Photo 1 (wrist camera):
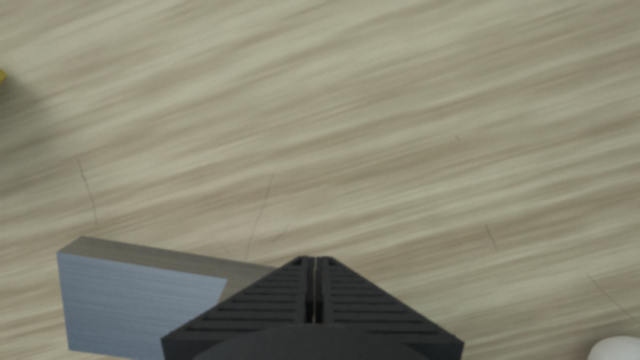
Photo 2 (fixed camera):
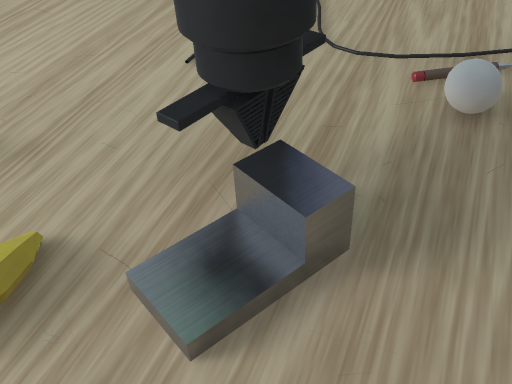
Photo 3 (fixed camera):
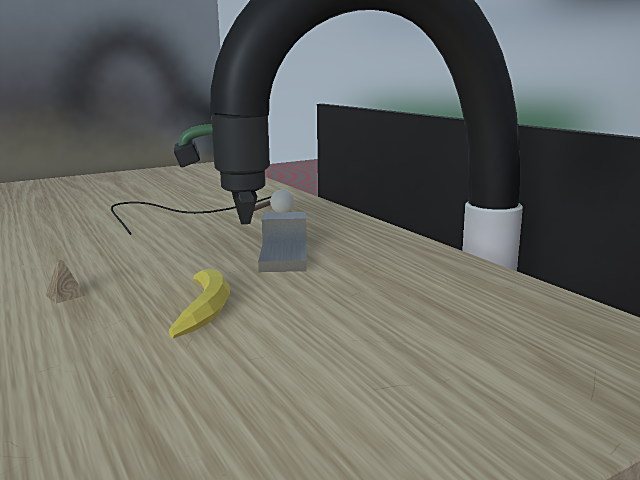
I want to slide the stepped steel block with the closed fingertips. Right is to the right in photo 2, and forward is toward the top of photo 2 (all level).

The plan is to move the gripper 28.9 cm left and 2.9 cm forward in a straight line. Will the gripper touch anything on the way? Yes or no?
Yes
